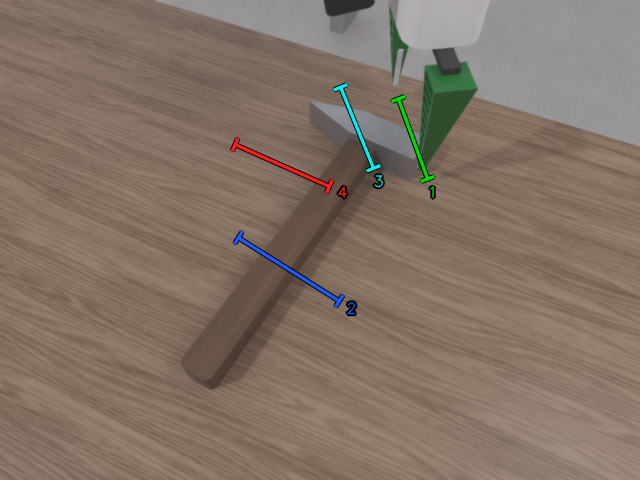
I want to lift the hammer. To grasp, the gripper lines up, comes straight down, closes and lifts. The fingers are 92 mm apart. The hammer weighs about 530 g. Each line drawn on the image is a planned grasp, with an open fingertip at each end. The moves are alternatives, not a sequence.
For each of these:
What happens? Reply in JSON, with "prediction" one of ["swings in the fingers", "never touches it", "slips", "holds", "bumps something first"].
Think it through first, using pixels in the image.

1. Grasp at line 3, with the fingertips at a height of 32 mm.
Open fingertips: (340, 87) and (373, 168)
Way in: clear.
Between the pads: nothing. They close 5 mm short of it.
Answer: {"prediction": "never touches it"}

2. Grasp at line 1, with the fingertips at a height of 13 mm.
Open fingertips: (398, 98) and (427, 178)
Way in: clear.
The fingers overlap it by 14 mm from their tips.
They meet a corner or a slope.
That's too steep for friction to hold.
Answer: {"prediction": "slips"}
